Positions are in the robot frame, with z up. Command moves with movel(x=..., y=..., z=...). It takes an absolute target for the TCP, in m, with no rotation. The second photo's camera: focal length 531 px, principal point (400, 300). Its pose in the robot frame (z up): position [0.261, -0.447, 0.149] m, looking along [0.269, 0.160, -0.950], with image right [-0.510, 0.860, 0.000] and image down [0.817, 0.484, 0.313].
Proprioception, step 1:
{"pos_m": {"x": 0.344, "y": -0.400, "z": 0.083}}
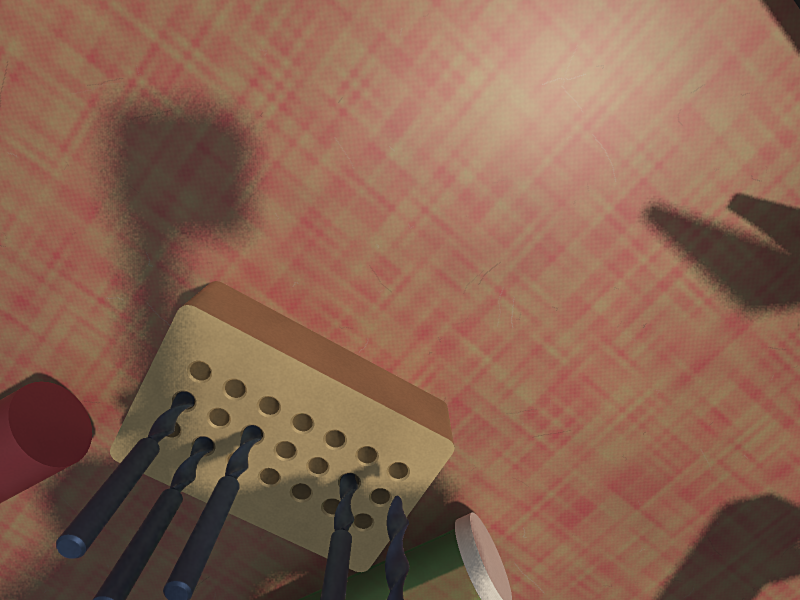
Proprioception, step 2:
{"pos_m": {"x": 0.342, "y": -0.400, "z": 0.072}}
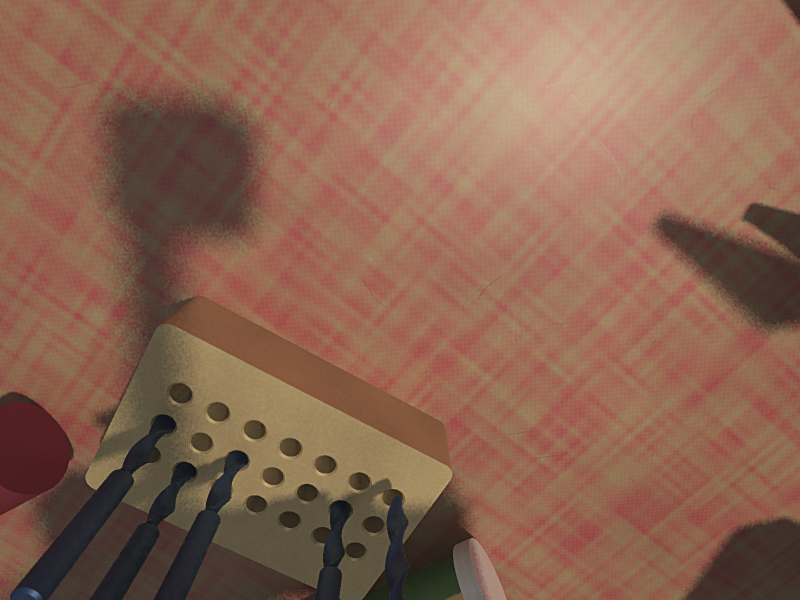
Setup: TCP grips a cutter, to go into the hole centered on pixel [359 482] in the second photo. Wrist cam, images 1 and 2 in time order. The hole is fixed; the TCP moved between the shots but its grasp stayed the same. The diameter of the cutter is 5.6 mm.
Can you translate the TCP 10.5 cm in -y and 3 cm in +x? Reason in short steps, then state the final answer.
Now at {"x": 0.342, "y": -0.400, "z": 0.072}
Move by {"x": 0.030, "y": -0.105, "z": 0.000}
x: 0.342 + 0.030 = 0.372
y: -0.400 - 0.105 = -0.505
z: 0.072 + 0.000 = 0.072
Answer: movel(x=0.372, y=-0.505, z=0.072)
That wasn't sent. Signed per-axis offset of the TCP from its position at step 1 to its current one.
{"x": -0.002, "y": 0.000, "z": -0.011}
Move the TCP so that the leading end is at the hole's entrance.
movel(x=0.348, y=-0.409, z=0.063)
